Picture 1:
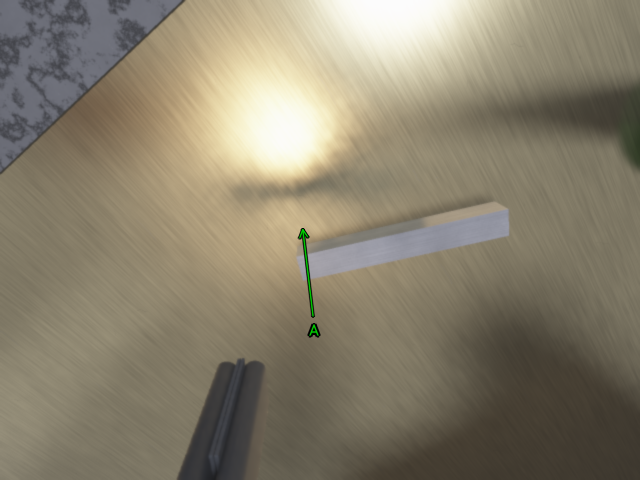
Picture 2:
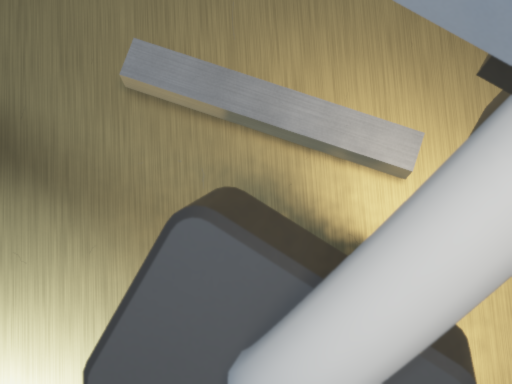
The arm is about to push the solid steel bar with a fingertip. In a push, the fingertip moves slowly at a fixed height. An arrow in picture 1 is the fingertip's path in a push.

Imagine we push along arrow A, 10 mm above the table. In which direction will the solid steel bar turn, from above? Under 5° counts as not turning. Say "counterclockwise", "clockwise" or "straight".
clockwise

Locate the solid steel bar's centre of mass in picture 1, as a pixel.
(398, 241)
